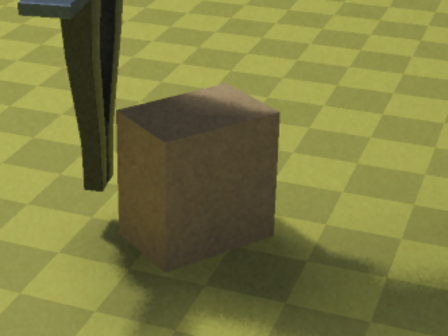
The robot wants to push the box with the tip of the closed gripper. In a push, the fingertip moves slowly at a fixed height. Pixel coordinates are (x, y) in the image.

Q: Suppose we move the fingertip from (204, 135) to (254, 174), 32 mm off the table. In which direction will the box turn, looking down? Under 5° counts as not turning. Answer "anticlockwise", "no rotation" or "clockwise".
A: clockwise

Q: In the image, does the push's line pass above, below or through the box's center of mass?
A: Above it

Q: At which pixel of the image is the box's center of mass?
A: (196, 174)
